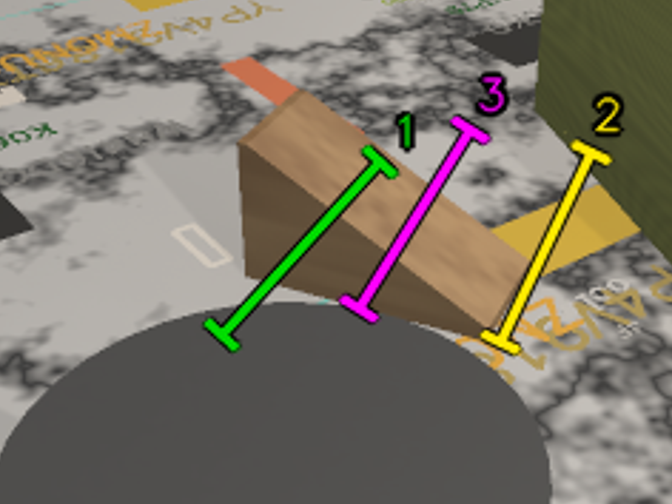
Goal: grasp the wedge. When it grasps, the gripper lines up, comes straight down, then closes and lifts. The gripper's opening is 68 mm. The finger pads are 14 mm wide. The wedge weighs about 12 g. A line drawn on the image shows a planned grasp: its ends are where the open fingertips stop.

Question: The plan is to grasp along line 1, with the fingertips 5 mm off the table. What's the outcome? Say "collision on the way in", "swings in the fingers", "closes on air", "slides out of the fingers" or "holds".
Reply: holds
